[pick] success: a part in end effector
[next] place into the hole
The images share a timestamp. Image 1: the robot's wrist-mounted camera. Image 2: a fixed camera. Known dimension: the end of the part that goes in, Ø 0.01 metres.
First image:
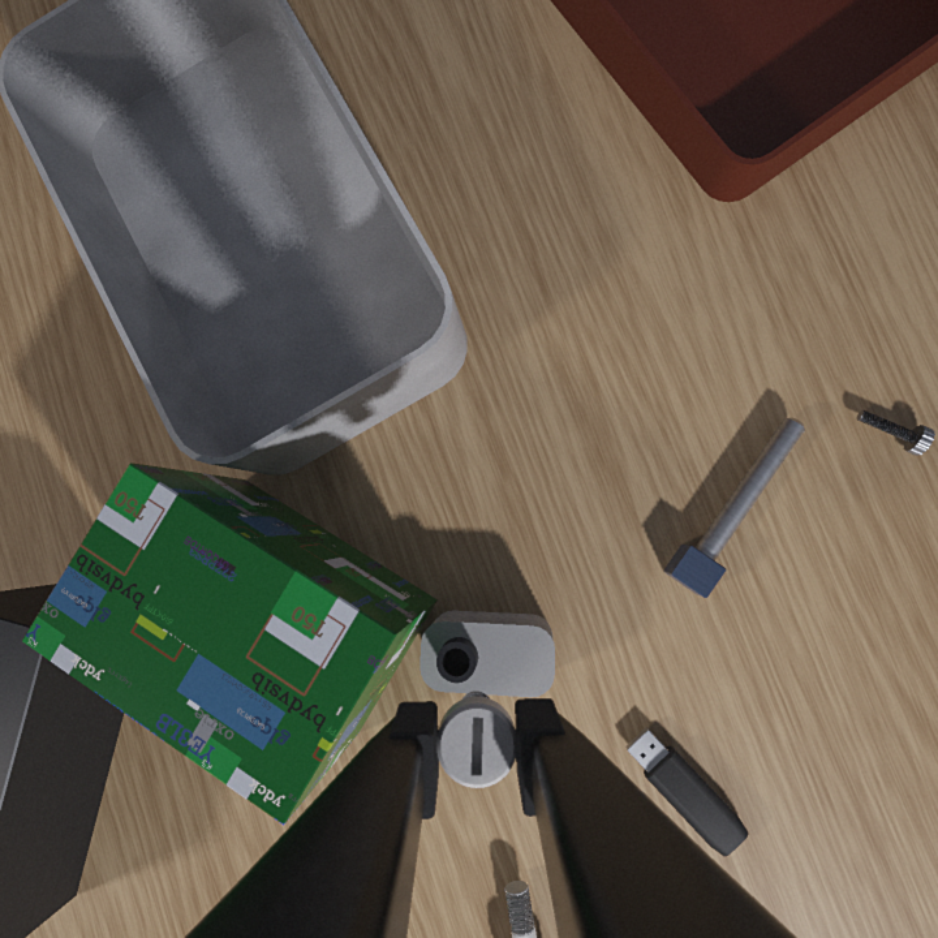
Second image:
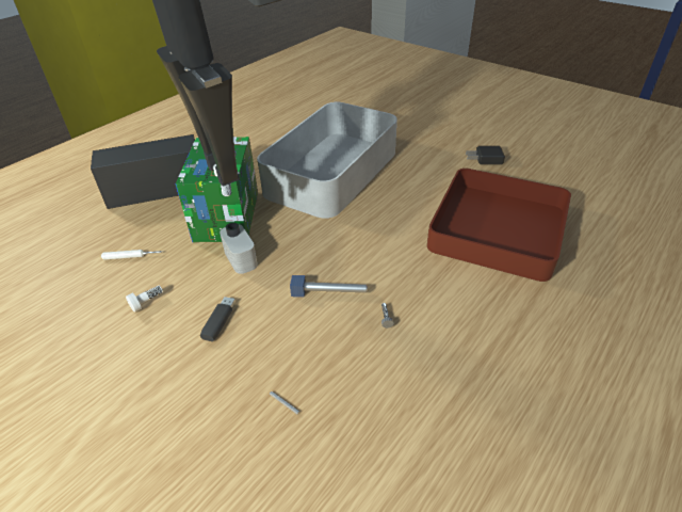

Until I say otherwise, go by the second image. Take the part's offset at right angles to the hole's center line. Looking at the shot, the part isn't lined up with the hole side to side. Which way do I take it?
Left
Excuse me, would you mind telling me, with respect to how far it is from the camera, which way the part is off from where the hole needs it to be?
Too near the camera
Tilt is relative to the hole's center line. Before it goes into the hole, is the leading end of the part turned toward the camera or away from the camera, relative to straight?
away
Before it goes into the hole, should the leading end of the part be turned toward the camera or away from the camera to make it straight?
toward
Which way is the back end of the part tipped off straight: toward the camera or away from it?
The back end is tipped toward the camera.
